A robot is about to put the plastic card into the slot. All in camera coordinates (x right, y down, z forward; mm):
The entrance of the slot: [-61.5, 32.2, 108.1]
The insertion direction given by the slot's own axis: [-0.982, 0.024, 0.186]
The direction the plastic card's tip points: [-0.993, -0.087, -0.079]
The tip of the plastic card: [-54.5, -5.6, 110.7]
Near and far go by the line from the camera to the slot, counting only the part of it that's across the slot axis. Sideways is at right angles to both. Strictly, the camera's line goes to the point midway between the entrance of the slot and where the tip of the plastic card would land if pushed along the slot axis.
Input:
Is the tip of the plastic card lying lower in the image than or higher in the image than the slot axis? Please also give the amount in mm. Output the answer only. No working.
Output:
37.8 mm higher

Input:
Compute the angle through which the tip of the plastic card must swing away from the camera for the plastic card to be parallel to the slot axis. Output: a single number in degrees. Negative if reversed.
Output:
16

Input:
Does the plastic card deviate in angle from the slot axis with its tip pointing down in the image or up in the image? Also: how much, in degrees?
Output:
5° up
